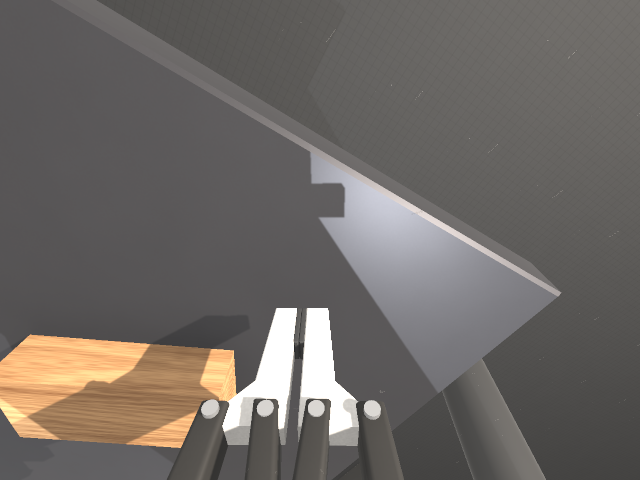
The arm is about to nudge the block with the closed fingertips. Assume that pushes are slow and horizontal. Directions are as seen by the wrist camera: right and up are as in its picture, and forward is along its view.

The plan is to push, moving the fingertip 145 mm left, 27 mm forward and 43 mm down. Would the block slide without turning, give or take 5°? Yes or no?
No

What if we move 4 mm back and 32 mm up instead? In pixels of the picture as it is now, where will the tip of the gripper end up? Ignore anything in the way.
(301, 236)

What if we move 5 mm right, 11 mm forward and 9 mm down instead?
(314, 330)

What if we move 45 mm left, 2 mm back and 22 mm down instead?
(187, 372)

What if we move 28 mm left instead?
(232, 316)
